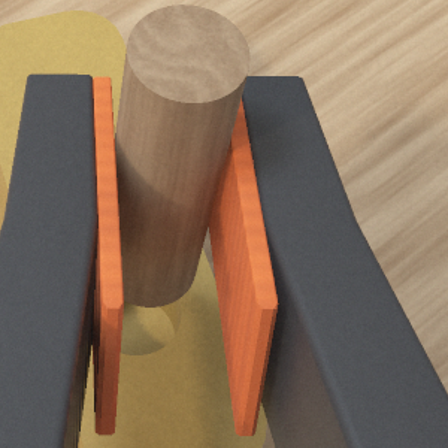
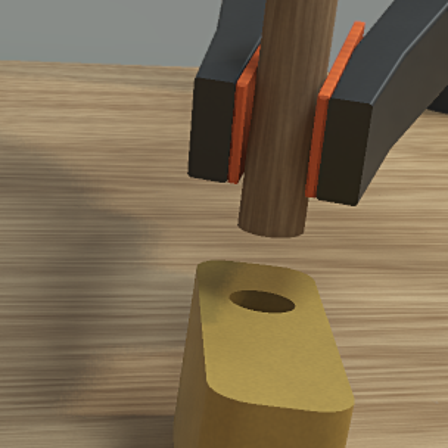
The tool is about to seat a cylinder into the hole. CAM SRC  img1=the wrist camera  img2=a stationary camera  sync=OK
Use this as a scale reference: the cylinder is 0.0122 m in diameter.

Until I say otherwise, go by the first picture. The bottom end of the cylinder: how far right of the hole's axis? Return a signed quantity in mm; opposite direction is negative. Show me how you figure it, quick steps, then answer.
Tip at [147, 262], hole at [134, 311]
Gap along the axis ≈ 14.5 mm
Pushed straight in, it lands at [139, 311]
Its miss has a component of 5.4 px right
Scale that way ≈ 7.53 px/mm
Offset = 5.4 / 7.53 = 0.7 mm
Final answer: 0.7

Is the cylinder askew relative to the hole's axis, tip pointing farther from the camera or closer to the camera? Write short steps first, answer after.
Tip at [147, 262]
30 mm back along its center line: [174, 127]
If it were straight, that would be at [167, 135]
The difference has a component of 9.4 px farther from the camera
At about 7.96 px/mm, that's 9.4 / 7.96 = 1.2 mm
Its upper end leans asin(1.2 / 30) = 2° that way, so its tip points closer to the camera
Final answer: Closer

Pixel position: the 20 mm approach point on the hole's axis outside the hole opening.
[144, 241]

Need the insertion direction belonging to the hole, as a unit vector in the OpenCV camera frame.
[-0.02, 0.59, 0.81]

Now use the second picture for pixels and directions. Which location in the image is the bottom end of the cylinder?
[270, 227]

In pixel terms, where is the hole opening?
[262, 301]

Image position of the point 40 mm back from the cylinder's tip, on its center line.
[300, 9]

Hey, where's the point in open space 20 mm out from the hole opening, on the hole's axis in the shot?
[279, 199]

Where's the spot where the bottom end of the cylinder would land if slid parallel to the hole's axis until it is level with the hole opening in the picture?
[258, 300]
